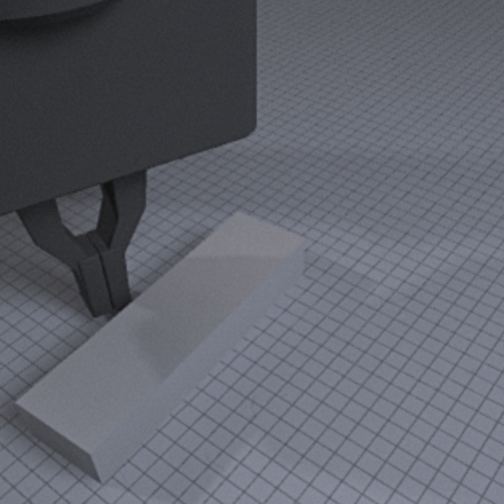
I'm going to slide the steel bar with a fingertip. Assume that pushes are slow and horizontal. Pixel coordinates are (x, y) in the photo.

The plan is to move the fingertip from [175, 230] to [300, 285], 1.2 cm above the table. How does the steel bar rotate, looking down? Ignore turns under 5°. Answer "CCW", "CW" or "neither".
CW
